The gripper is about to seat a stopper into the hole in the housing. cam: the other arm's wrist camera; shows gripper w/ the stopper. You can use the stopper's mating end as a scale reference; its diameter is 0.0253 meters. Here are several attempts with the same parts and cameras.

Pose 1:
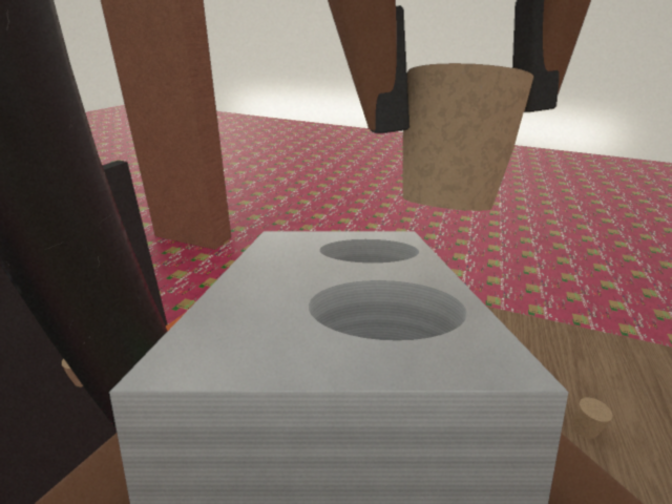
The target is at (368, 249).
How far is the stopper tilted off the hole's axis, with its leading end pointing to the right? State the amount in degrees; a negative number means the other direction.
-5.3

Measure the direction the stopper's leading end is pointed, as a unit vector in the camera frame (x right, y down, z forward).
[-0.09, 0.95, 0.31]

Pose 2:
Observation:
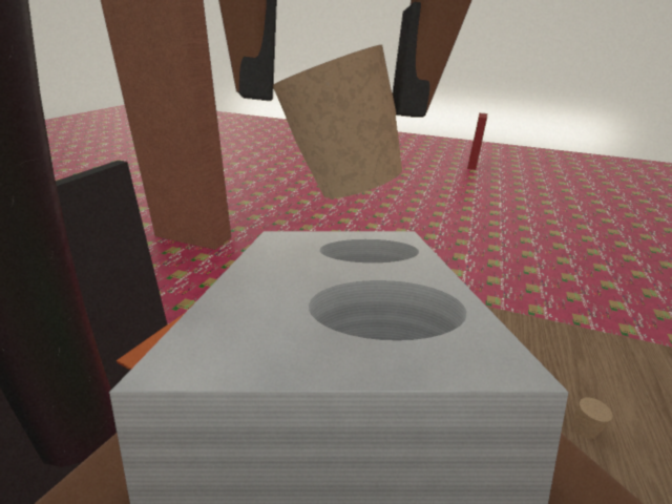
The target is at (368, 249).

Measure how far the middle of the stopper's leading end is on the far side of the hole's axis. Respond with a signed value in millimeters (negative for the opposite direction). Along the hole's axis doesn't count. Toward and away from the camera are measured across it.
5.6

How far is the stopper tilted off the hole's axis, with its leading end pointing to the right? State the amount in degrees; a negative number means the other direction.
17.7

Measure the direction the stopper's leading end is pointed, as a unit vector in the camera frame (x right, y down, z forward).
[0.31, 0.86, 0.39]

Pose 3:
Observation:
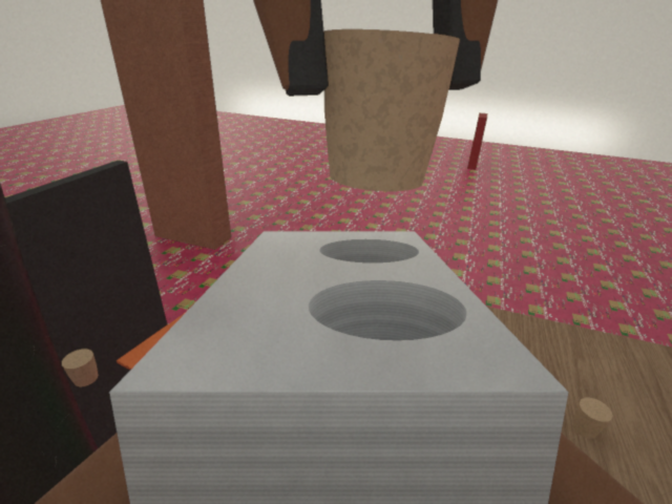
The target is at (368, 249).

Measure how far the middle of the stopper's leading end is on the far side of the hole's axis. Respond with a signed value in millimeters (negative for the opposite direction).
-5.8

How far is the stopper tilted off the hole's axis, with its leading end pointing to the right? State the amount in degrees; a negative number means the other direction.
-4.2

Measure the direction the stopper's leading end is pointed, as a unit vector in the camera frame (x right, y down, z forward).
[-0.06, 0.89, 0.45]

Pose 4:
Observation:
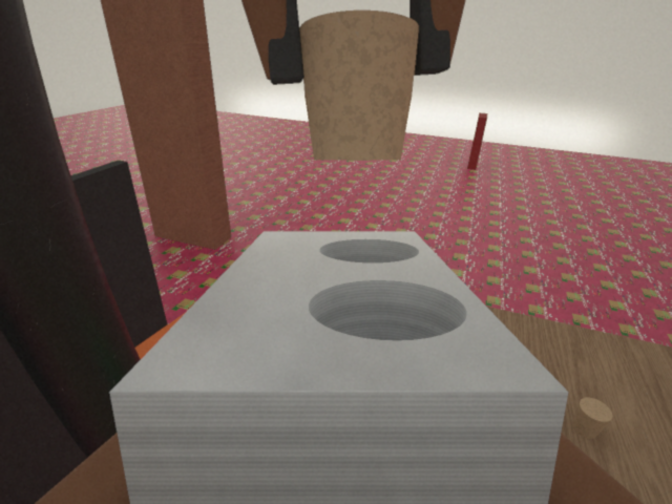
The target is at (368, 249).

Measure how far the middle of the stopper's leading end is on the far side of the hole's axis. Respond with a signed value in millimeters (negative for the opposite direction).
1.9

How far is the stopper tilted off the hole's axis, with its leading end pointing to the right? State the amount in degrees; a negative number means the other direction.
0.0

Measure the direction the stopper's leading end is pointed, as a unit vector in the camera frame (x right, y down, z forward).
[0.00, 0.96, 0.27]

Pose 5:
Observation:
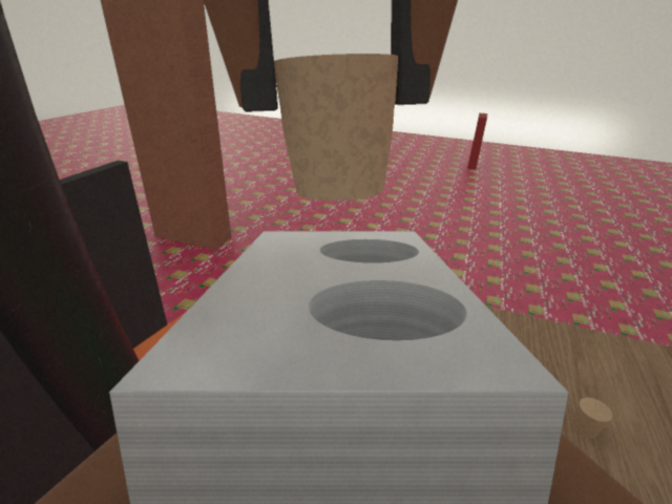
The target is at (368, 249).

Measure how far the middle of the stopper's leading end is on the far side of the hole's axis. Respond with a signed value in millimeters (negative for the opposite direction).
-0.9

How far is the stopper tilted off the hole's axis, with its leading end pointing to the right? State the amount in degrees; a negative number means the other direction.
1.7

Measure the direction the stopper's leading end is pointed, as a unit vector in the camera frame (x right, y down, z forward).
[0.04, 0.91, 0.40]

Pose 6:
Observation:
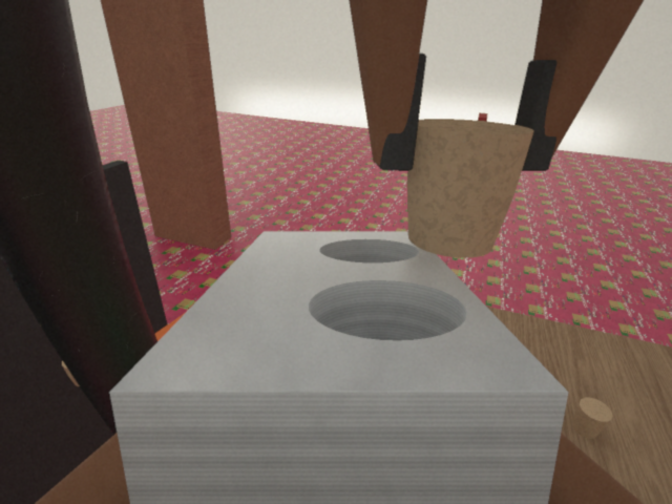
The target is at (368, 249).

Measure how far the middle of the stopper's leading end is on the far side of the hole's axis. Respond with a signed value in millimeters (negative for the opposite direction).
5.3

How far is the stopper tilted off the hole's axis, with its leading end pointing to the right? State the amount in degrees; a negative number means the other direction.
-4.1

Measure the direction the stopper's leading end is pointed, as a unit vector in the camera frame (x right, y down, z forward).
[-0.04, 0.89, 0.45]

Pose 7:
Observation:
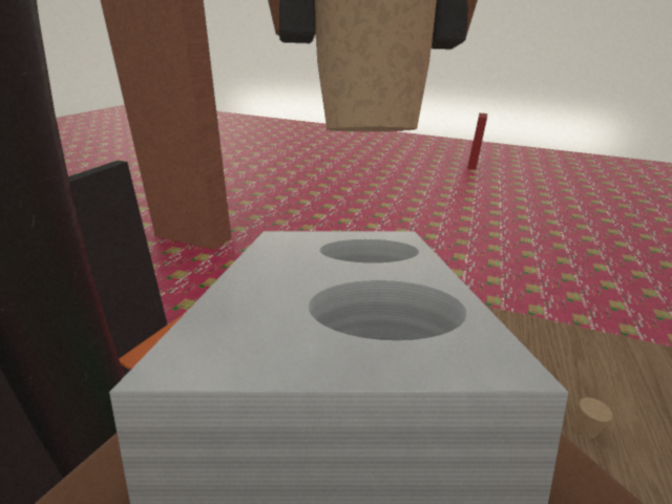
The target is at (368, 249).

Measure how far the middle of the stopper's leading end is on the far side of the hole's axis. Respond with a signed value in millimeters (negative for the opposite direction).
0.0

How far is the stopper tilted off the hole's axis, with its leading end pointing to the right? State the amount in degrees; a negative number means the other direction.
0.0

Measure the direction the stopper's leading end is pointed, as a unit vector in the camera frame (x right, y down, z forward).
[0.00, 0.96, 0.27]

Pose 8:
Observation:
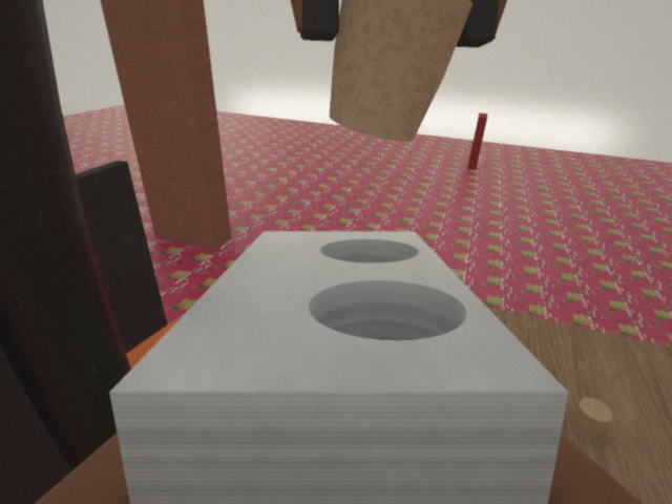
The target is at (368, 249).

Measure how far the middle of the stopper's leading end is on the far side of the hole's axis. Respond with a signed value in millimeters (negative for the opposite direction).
2.4

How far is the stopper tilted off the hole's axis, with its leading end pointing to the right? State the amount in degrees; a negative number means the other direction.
-14.5

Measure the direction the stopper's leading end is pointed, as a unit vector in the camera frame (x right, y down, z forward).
[-0.23, 0.83, 0.50]
